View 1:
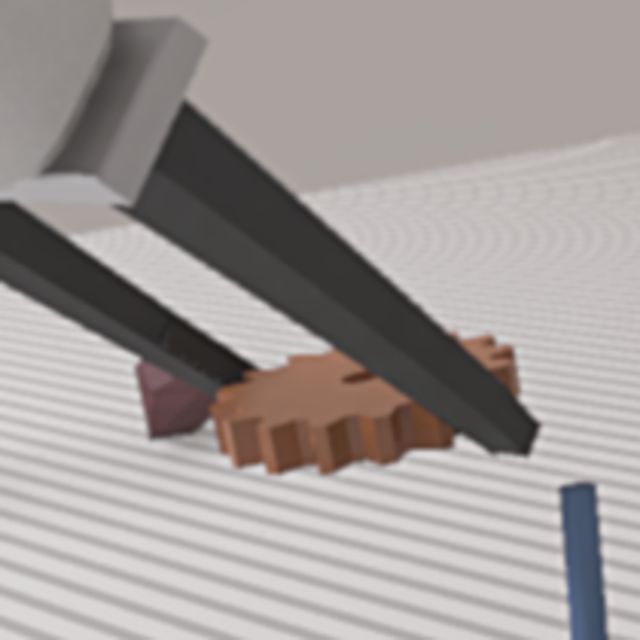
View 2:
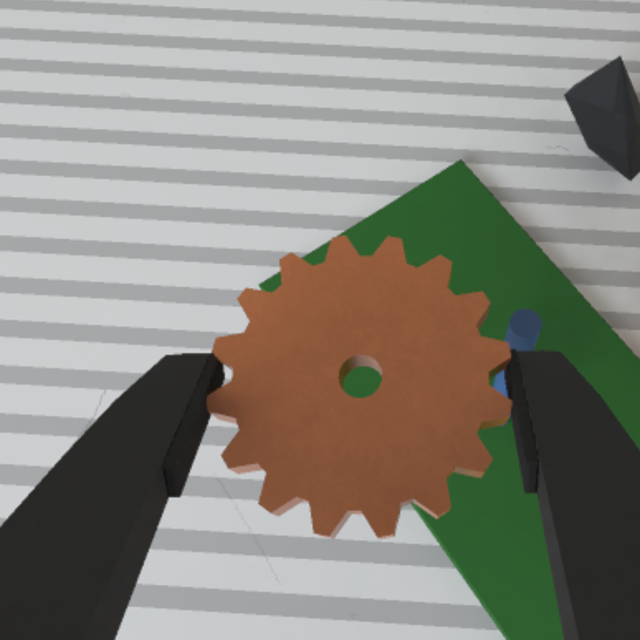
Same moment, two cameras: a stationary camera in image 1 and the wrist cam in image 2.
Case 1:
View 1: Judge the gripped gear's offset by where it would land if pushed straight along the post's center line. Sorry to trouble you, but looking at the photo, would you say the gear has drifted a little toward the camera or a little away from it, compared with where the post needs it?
away
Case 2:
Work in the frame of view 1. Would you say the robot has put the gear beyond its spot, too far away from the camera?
Yes
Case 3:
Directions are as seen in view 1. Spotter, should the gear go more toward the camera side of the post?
Yes
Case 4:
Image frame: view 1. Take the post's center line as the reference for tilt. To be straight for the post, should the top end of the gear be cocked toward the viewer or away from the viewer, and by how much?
Away from the viewer, 4°
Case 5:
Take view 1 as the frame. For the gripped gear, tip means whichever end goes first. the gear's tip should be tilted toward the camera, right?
yes
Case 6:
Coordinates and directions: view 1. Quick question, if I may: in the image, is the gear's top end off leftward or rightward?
It is off 5° leftward.
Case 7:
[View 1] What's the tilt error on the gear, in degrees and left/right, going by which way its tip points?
5° right
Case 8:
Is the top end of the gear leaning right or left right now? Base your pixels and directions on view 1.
Left
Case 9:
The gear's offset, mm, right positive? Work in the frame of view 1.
-30 mm
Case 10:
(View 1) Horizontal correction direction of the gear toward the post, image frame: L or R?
R
